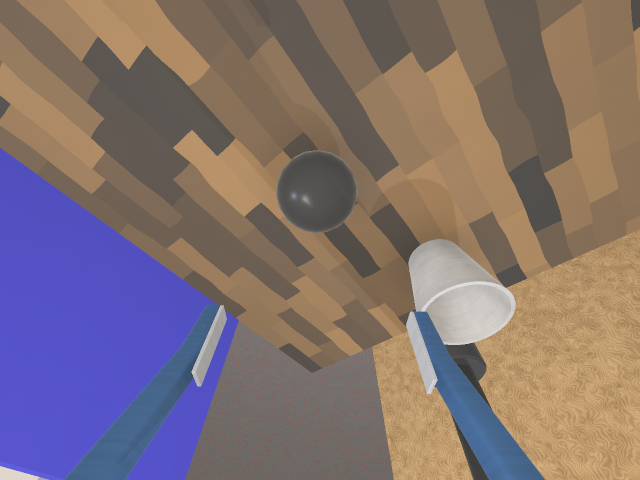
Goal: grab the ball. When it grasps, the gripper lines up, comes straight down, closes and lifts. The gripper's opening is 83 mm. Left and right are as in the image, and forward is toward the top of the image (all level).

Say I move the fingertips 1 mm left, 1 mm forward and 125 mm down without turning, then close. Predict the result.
It's held firmly, and lifts cleanly.

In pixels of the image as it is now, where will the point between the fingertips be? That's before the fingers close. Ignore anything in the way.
(319, 198)

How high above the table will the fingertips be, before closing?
43 mm

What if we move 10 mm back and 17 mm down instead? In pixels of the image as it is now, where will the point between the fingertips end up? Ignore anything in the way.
(317, 302)

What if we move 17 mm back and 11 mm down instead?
(317, 320)

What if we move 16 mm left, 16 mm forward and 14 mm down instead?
(284, 267)

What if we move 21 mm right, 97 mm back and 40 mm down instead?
(346, 360)
